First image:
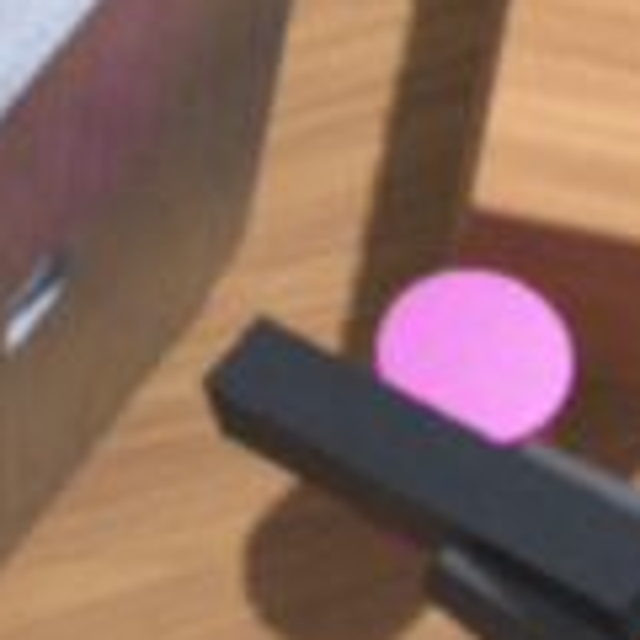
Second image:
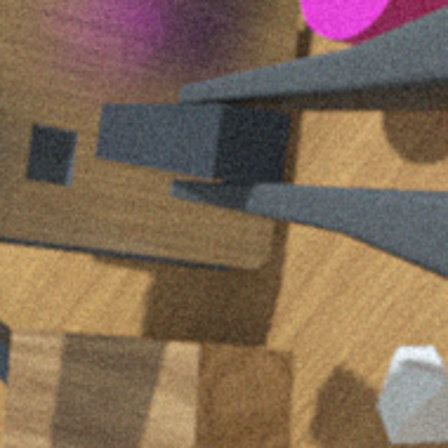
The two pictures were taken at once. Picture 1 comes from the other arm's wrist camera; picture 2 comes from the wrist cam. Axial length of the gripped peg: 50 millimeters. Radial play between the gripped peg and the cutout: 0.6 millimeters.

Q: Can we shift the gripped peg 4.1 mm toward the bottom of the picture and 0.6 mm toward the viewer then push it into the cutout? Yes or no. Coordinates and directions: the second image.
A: No. Swing the gripped peg's tail end 2° toward the top of the picture and 19° away from the viewer, pivoting on its tip. Twist it 2° clockwise, as seen from its tail end. Then make that move, and slide it straight in.
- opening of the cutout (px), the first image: (40, 290)
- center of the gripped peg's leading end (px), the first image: (240, 374)
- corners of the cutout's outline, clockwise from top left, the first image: (73, 226), (68, 277), (8, 352), (10, 304)
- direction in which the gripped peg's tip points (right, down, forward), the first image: [-0.71, -0.45, 0.54]
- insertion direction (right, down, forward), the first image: [-0.81, -0.54, 0.23]
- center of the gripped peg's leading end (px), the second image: (124, 134)
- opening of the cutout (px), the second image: (52, 155)
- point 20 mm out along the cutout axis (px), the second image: (115, 157)
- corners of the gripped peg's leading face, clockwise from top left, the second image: (102, 103), (154, 110), (146, 164), (95, 158)
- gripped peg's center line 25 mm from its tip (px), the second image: (177, 139)
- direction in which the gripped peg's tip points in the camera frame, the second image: [-0.22, -0.07, 0.97]
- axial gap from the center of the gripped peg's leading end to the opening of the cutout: 21.8 mm
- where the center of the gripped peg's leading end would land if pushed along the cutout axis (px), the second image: (54, 134)
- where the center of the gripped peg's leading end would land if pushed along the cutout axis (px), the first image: (63, 261)

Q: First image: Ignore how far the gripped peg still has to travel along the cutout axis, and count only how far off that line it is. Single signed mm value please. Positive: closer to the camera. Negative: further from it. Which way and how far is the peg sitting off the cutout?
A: -1.7
